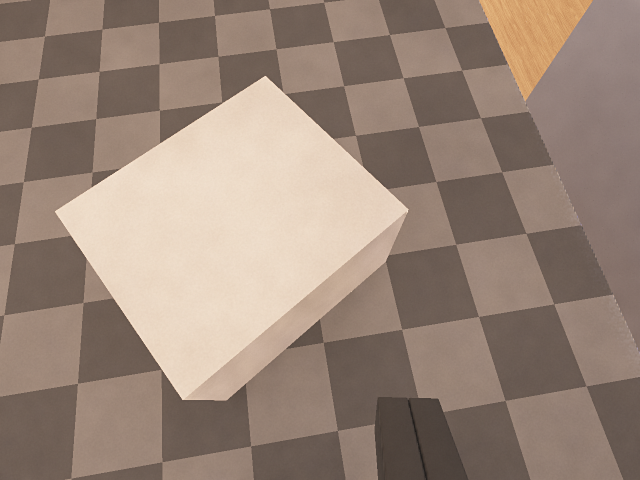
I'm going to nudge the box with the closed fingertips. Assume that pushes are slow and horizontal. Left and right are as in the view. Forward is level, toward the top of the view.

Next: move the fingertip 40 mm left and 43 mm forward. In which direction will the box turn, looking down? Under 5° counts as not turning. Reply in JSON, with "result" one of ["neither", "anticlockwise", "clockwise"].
{"result": "neither"}

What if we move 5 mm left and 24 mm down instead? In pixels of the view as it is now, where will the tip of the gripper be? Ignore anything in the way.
[378, 412]

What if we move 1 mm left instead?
[401, 415]
